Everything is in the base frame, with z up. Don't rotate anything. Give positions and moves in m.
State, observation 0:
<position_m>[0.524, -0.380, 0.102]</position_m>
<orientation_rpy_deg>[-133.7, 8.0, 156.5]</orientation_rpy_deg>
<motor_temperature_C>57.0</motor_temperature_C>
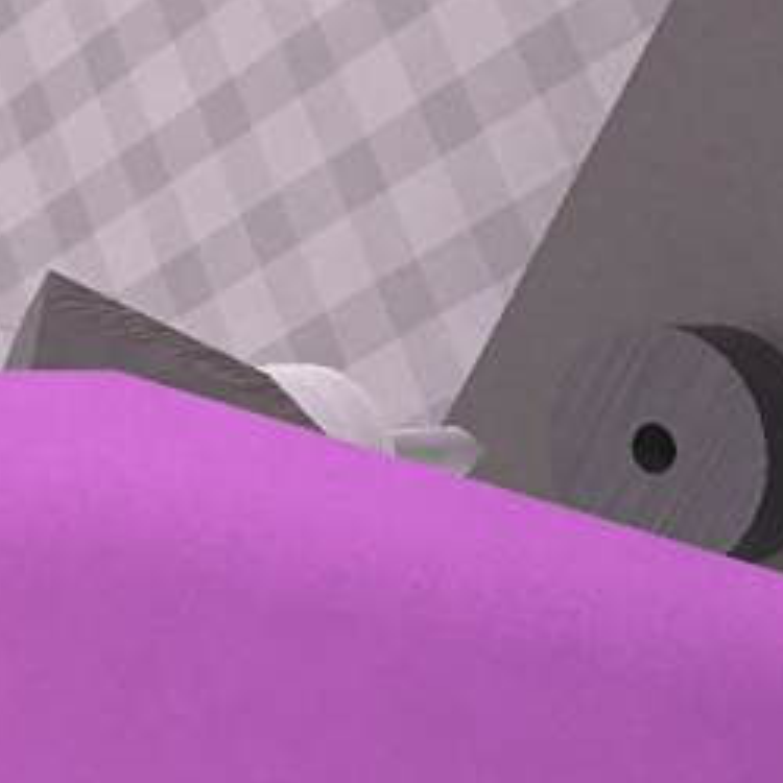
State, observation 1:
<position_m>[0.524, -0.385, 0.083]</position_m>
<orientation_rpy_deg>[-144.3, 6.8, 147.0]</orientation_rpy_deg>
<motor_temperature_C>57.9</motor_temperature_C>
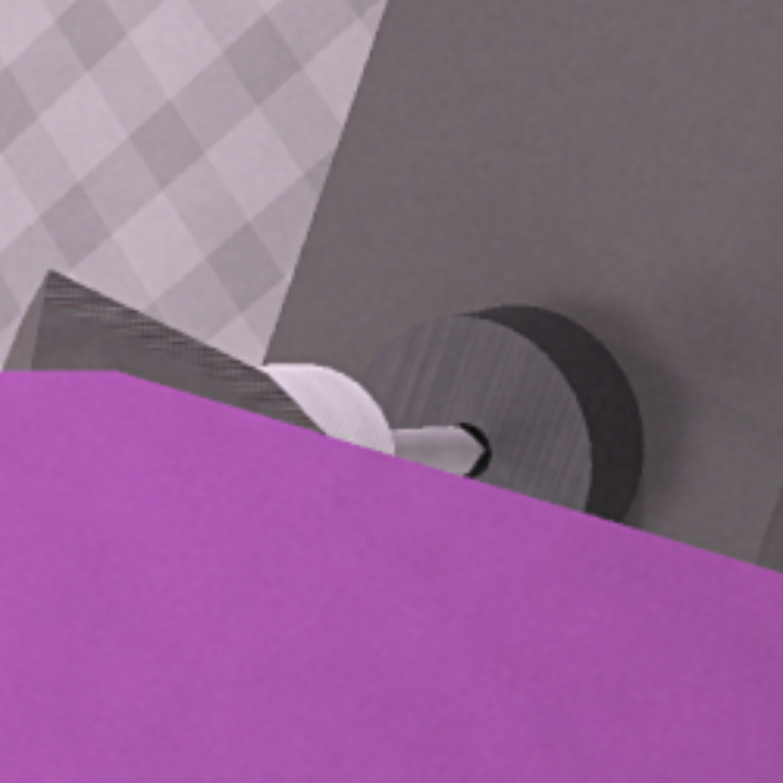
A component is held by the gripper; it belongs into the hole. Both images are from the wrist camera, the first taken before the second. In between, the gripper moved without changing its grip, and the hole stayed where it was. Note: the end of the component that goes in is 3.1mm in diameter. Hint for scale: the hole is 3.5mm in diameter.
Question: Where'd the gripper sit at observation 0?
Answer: [0.524, -0.380, 0.102]
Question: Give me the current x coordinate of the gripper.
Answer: 0.524 m
